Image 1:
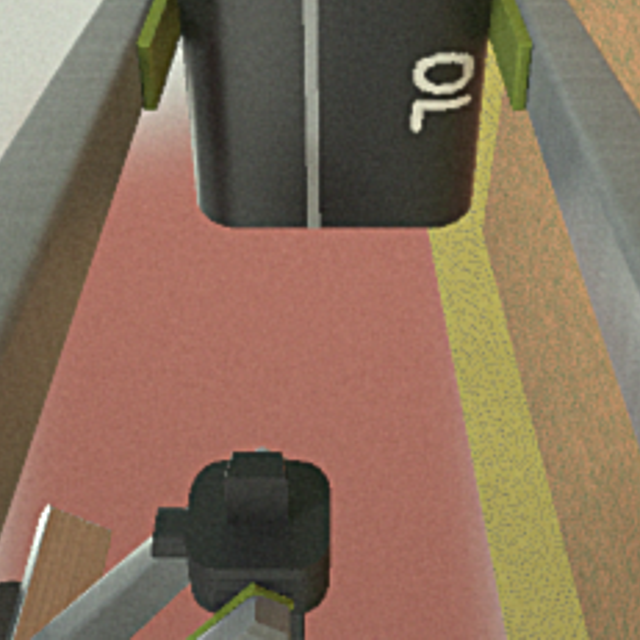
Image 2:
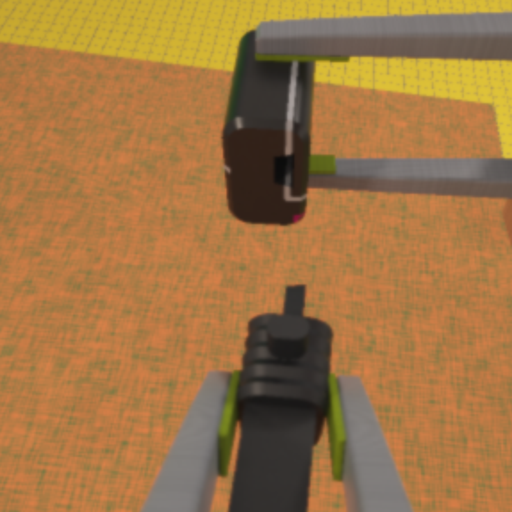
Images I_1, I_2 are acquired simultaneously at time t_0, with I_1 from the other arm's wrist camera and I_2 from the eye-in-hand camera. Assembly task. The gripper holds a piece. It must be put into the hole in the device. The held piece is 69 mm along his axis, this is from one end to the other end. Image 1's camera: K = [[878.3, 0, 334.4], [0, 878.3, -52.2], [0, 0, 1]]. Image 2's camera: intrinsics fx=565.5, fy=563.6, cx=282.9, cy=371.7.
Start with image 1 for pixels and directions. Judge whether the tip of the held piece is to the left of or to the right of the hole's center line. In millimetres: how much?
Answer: 10.6 mm left
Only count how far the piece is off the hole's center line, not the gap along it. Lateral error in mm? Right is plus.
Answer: -10.6 mm
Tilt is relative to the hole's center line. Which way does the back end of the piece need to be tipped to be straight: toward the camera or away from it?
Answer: The back end needs to be tipped toward the camera.
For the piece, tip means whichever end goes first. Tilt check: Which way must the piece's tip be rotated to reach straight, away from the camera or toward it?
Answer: The tip must be rotated 2° away from the camera.
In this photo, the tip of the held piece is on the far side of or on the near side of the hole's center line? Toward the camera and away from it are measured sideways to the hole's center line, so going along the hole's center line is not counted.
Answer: near side
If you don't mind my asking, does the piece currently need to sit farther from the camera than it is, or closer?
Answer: farther
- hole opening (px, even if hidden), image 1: (306, 200)
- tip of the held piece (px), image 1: (256, 464)
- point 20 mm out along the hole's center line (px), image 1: (308, 288)
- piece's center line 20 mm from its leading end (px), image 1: (259, 522)
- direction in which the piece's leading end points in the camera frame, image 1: [0.01, -0.86, -0.51]
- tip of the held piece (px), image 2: (295, 297)
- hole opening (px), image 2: (283, 171)
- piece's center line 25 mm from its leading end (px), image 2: (285, 381)
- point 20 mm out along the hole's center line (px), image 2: (279, 215)
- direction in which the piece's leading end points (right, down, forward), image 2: [0.11, -0.85, 0.51]
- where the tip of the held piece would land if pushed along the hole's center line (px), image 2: (306, 145)
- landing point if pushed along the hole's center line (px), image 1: (240, 232)
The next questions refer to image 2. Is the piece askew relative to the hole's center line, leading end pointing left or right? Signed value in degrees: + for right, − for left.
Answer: +2
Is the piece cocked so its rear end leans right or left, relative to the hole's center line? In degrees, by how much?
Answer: 2° left
